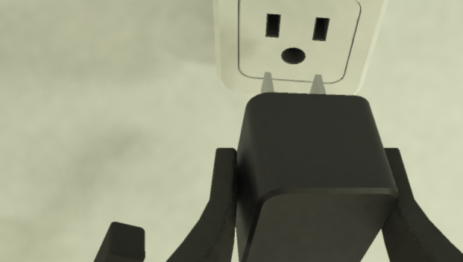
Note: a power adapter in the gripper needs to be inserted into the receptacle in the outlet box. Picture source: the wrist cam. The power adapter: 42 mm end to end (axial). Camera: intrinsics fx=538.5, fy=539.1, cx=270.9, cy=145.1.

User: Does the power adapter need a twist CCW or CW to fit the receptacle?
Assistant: It needs a 7° twist CCW.
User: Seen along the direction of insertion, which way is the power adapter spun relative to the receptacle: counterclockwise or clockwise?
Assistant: It's spun clockwise.
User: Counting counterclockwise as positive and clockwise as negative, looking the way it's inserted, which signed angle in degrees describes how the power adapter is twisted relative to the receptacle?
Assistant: -7°
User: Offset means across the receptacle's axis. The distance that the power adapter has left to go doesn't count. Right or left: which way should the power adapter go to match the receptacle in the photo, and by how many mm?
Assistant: Right, 1.7 mm
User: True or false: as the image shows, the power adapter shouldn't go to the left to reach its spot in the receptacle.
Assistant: True
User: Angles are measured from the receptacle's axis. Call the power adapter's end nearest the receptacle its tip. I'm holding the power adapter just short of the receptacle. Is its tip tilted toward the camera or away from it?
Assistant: Away from the camera.
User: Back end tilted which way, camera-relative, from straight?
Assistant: Toward the camera.
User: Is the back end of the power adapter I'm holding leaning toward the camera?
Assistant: Yes.
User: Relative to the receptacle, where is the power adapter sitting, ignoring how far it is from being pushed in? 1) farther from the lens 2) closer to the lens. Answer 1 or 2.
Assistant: 1
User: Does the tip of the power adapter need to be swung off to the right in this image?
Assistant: Yes.
